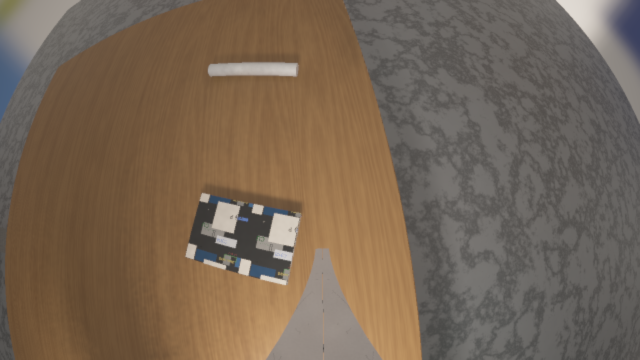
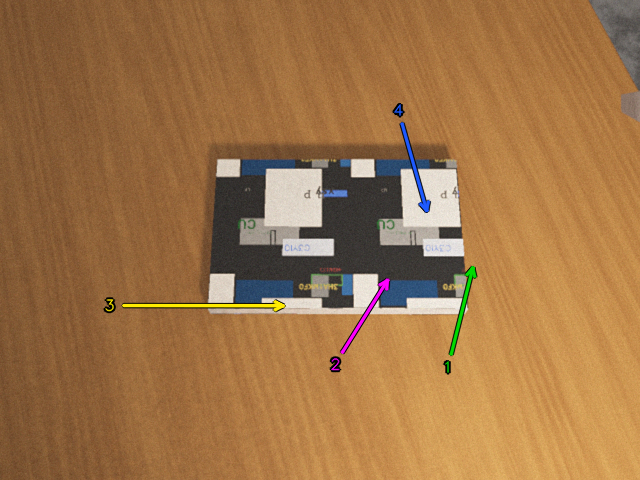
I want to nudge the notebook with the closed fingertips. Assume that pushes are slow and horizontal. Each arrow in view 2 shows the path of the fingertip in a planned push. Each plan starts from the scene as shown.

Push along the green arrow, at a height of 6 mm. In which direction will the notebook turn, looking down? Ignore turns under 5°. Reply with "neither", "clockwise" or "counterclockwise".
counterclockwise

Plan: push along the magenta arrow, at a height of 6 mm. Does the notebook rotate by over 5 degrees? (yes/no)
yes
